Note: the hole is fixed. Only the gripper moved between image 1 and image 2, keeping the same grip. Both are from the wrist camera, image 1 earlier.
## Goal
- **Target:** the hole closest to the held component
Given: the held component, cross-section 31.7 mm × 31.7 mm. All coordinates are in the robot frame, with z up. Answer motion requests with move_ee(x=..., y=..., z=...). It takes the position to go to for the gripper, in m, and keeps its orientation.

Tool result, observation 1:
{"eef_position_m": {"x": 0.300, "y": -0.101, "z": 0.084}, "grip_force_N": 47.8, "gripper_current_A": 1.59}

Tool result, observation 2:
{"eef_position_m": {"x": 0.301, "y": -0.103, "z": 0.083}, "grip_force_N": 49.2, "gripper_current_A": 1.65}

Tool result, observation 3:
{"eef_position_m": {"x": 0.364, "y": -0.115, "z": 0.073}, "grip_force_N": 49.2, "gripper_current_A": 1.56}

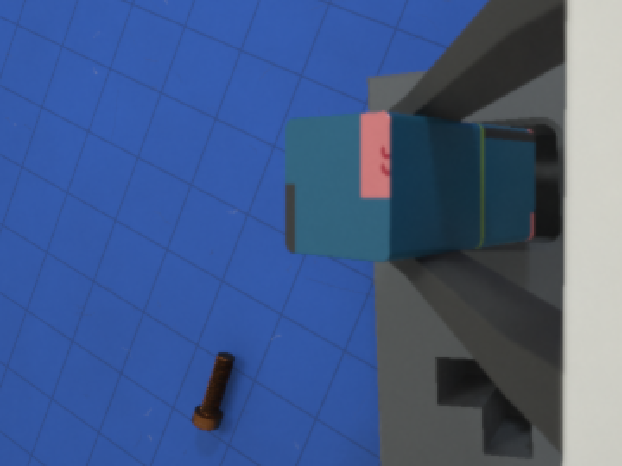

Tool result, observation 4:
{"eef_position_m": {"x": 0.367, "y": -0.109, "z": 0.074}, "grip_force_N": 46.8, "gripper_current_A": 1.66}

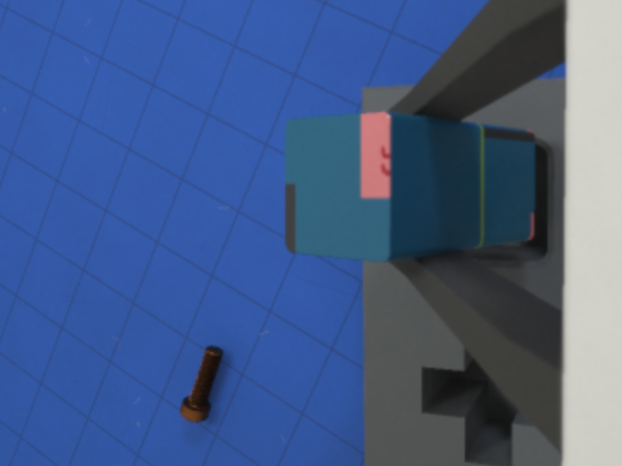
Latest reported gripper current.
1.66 A
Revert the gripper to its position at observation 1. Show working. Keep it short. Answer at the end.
Now at {"x": 0.367, "y": -0.109, "z": 0.074}
Move by {"x": -0.067, "y": 0.008, "z": 0.010}
x: 0.367 - 0.067 = 0.300
y: -0.109 + 0.008 = -0.101
z: 0.074 + 0.010 = 0.084
=> move_ee(x=0.300, y=-0.101, z=0.084)
